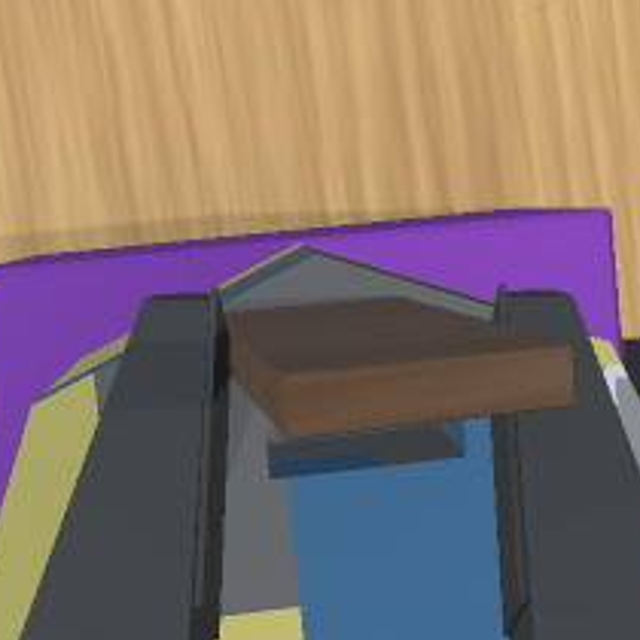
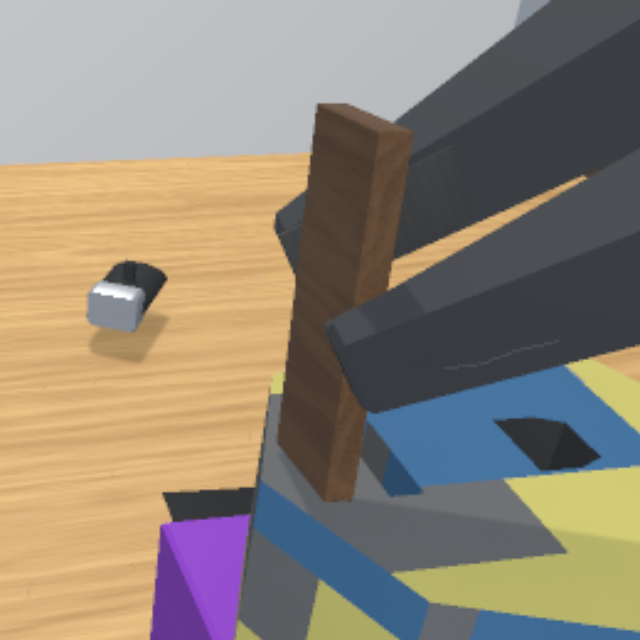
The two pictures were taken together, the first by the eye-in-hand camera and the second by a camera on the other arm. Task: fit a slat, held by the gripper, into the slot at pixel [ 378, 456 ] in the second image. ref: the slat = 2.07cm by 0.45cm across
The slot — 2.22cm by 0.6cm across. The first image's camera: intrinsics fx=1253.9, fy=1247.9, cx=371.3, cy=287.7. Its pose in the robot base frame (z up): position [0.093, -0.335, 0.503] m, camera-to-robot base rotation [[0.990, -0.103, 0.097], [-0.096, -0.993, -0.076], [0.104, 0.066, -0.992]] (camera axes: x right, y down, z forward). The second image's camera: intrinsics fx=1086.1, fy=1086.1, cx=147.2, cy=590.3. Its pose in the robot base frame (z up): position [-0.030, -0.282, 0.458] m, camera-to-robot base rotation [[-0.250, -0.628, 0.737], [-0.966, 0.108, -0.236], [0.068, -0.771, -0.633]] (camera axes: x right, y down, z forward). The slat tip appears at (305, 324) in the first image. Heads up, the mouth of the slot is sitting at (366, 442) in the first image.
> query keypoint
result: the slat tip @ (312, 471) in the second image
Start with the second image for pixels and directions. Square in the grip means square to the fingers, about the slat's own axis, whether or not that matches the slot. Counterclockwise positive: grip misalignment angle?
+4°
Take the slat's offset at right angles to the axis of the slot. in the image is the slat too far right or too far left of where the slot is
too far left
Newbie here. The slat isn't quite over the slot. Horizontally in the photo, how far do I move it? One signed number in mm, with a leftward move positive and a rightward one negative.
-10 mm
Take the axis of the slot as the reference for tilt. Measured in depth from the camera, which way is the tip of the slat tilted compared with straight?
Toward the camera
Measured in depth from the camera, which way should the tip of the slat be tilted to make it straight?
Away from the camera
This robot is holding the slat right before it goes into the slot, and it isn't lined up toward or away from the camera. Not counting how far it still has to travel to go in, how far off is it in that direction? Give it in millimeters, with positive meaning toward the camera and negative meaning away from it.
+12 mm
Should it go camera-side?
No.
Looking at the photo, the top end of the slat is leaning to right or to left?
left
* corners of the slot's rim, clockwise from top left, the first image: (264, 427), (461, 404), (466, 456), (269, 479)
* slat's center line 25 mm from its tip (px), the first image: (354, 350)
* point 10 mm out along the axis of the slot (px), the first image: (376, 460)
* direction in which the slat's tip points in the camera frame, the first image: [-0.23, -0.06, 0.97]
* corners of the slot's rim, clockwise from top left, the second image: (335, 423), (368, 420), (425, 493), (390, 497)
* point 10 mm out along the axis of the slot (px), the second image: (391, 402)
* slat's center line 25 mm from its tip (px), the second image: (335, 312)
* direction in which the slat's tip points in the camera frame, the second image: [-0.05, 0.84, 0.54]
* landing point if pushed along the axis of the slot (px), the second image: (310, 483)
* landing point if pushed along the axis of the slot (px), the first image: (304, 322)
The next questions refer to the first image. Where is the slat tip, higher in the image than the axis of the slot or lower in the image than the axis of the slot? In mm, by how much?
13 mm higher
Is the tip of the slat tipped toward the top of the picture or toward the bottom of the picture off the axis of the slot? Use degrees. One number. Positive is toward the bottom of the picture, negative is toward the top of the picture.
0
